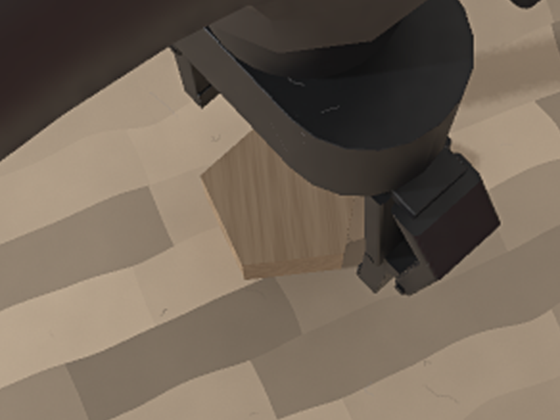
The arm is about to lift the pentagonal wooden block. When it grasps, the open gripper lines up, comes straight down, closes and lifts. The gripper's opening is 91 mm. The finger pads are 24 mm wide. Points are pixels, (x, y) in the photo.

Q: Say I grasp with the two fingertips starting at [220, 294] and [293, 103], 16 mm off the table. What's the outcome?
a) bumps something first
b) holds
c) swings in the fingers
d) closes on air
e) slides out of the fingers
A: b
